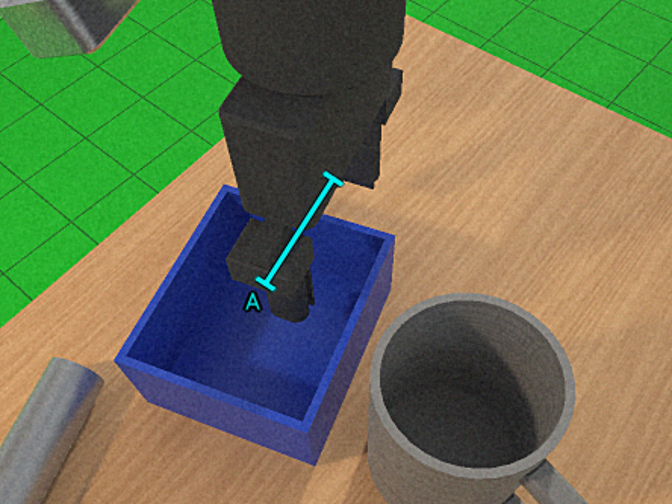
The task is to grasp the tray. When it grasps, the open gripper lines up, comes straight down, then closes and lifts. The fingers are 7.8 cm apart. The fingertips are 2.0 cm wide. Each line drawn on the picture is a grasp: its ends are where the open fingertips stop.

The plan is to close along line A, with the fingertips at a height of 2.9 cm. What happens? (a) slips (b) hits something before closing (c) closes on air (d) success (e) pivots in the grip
d
